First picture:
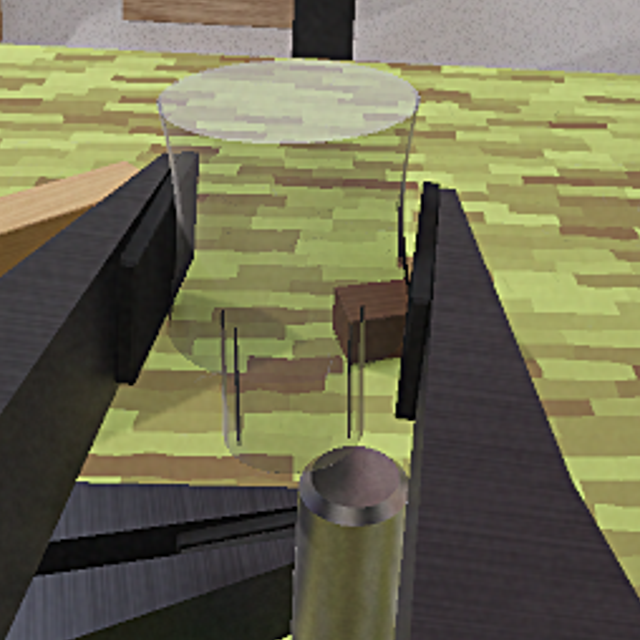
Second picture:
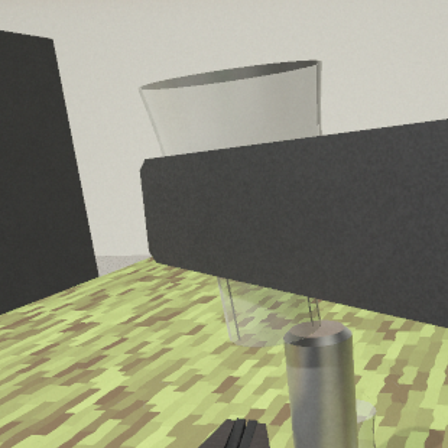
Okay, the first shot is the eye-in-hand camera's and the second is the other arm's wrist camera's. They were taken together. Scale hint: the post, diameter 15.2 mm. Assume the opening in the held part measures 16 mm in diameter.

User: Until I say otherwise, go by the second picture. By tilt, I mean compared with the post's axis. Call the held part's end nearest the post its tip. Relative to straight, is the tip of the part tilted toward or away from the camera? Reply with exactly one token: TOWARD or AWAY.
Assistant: AWAY
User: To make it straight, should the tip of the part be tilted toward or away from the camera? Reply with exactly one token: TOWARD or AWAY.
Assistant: TOWARD
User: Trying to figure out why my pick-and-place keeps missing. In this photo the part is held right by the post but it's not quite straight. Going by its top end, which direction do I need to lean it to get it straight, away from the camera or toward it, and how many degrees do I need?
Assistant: Away from the camera, 2°
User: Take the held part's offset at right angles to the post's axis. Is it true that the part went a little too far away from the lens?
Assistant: No
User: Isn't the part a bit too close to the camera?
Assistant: Yes
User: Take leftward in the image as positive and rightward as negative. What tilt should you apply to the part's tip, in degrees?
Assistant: 4°
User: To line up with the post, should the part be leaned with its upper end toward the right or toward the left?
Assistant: Its upper end should be leaned toward the right.
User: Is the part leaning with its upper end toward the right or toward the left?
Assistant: Its upper end is leaning toward the left.
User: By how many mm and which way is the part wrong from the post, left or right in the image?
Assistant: 9 mm left
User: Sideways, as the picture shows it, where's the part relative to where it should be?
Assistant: Too far left
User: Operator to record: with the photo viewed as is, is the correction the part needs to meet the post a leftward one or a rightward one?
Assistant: Rightward
